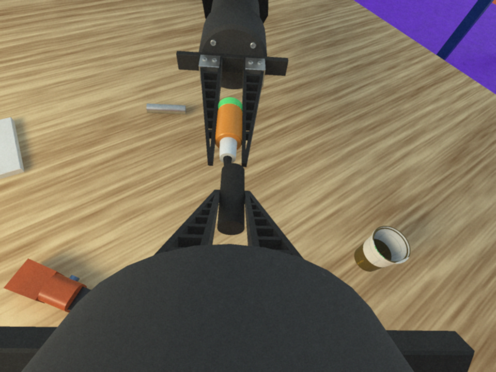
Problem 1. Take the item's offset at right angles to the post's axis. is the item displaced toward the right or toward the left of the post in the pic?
toward the right

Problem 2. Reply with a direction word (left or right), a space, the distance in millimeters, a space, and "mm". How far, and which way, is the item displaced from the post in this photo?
right 4.0 mm

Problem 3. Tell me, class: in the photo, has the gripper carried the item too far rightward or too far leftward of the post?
It has carried it too far rightward.

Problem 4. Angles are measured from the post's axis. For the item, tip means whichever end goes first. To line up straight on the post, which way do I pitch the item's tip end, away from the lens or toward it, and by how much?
Toward the lens, 5°

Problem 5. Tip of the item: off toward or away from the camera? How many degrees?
Away, 5°
